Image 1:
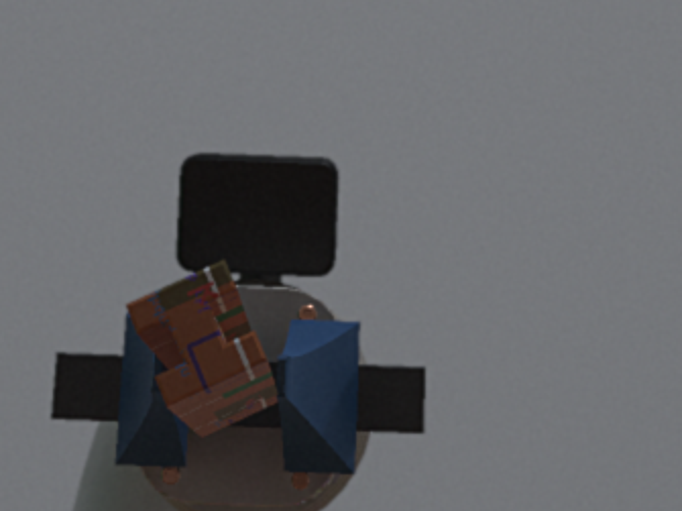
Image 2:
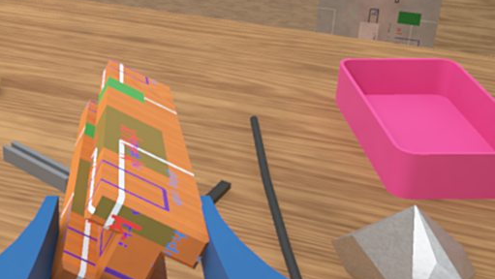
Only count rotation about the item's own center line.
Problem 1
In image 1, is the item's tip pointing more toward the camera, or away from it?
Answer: toward
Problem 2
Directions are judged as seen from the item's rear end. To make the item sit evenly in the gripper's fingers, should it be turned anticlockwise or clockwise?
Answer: anticlockwise
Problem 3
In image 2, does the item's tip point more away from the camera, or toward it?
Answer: away
